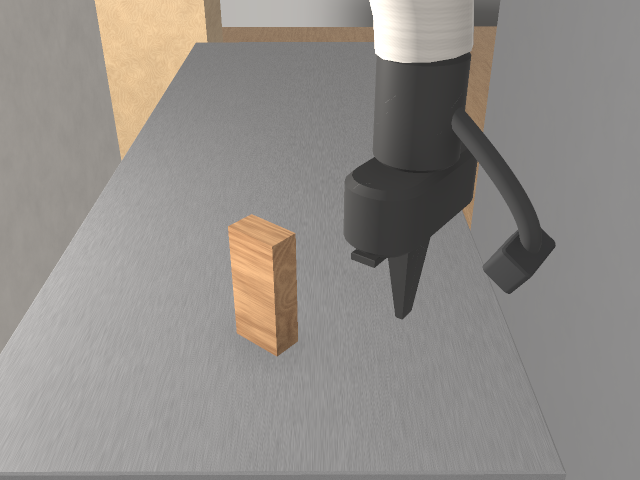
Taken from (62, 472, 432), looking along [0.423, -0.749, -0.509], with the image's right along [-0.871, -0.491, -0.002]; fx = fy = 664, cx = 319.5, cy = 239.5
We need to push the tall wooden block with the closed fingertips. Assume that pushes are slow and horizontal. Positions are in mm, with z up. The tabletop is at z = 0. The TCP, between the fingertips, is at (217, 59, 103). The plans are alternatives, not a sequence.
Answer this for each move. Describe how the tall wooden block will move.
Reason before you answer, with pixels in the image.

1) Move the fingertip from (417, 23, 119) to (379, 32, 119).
Center of mass: (264, 286)
Path: (229, 220) to (256, 234)
The push is 119 mm up, and the edge of the base is 29 mm past the center of mass.
Tipping takes table friction over about 0.2, and most tables have more.
Answer: It starts to tip over.

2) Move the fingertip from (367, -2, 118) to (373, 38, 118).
Center of mass: (264, 286)
Path: (286, 222) to (257, 240)
The push is 118 mm up, and the edge of the base is 16 mm past the center of mass.
Tipping takes table friction over about 0.1, and most tables have more.
Answer: It starts to tip over.
